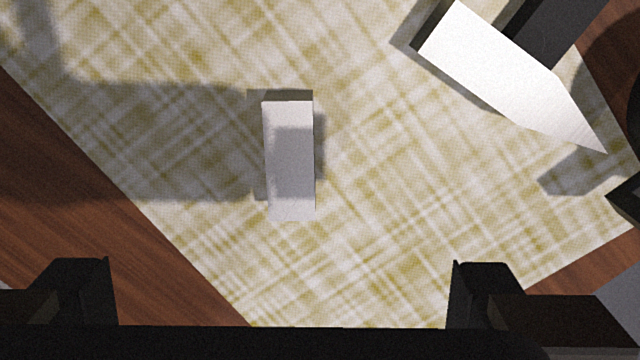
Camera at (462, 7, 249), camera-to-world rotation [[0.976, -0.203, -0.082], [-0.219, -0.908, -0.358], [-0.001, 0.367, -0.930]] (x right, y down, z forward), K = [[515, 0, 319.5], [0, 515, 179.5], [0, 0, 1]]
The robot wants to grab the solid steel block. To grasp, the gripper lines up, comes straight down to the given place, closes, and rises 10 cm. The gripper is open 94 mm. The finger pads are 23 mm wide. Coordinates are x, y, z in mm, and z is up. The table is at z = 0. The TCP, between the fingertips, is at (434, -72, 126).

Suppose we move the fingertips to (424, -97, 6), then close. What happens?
It's held firmly, and lifts cleanly.
